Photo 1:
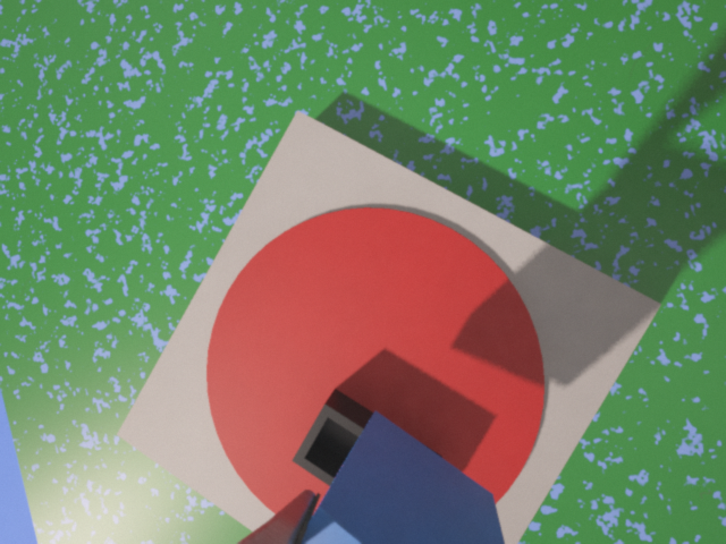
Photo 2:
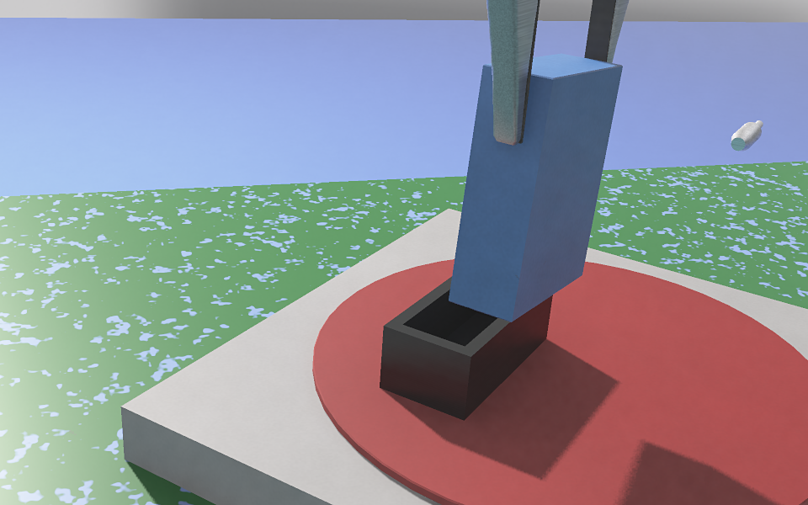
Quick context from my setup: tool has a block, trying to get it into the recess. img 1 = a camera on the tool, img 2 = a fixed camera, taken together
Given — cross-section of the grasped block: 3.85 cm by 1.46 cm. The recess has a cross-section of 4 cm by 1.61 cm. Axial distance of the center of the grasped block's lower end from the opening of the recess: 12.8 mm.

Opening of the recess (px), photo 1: [367, 471]
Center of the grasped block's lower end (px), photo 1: [418, 471]
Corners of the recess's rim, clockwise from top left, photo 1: [327, 417], [433, 485], [408, 527], [304, 458]
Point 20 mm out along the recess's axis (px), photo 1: [358, 512]
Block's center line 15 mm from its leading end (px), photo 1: [414, 501]
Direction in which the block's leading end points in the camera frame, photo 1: [0.21, 0.09, 0.97]
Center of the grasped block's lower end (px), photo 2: [519, 288]
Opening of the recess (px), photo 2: [474, 302]
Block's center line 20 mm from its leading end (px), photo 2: [534, 201]
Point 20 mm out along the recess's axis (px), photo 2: [482, 226]
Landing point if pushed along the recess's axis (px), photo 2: [512, 338]
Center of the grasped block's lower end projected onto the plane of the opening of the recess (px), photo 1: [417, 449]
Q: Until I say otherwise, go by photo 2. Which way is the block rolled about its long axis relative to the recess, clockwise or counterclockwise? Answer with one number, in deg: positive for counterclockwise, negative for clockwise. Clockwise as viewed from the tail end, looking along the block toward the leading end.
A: -1
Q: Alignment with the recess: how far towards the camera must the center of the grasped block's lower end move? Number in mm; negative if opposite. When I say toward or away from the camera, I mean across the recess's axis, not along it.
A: -15.4
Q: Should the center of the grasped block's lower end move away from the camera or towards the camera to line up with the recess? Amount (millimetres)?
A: 15.4 mm away
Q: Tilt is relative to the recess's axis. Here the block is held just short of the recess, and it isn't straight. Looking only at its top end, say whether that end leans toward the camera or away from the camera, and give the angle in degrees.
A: Away from the camera, 6°
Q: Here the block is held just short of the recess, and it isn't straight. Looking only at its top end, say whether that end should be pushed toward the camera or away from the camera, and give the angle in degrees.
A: Toward the camera, 6°
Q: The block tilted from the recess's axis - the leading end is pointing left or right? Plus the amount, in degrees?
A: 2° left
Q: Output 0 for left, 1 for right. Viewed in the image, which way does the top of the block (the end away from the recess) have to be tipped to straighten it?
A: 0
